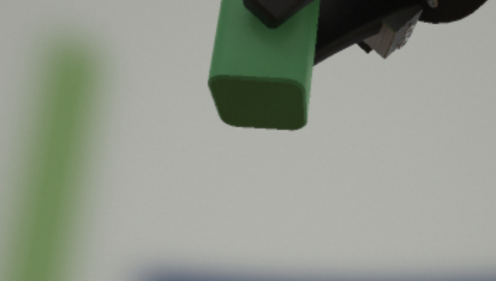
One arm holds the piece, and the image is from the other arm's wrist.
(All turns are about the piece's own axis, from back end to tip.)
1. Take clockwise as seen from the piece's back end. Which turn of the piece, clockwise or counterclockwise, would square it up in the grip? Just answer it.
counterclockwise
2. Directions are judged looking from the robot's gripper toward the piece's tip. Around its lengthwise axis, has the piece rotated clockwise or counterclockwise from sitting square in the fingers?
clockwise
